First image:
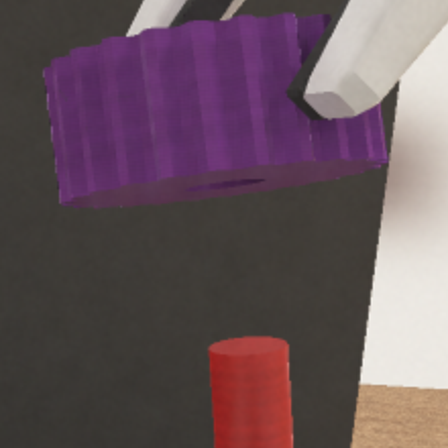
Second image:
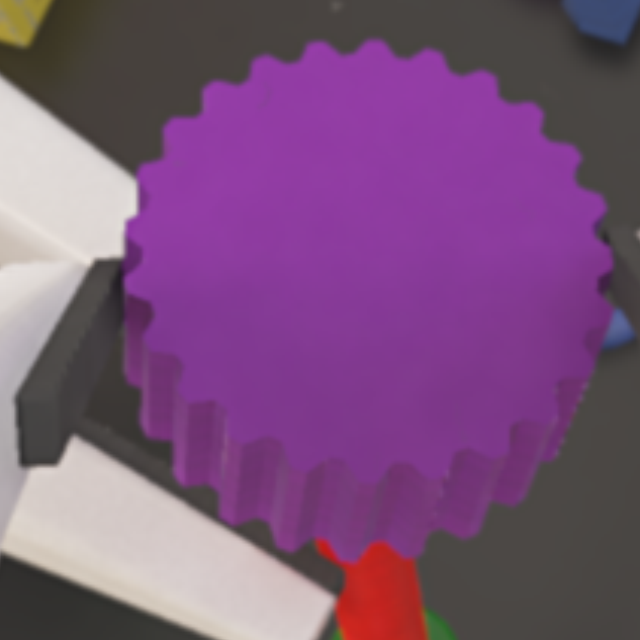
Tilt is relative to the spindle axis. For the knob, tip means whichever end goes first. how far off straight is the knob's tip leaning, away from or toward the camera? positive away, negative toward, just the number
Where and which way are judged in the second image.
+3.7°

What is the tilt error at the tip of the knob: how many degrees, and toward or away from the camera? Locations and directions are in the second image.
3.7° away from the camera

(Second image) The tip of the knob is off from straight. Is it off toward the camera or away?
away

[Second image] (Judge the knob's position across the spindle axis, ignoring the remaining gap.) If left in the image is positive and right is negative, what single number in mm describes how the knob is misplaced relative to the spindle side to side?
-2.9 mm

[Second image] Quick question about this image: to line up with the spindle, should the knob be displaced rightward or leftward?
It should be displaced leftward.

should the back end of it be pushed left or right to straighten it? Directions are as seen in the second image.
left
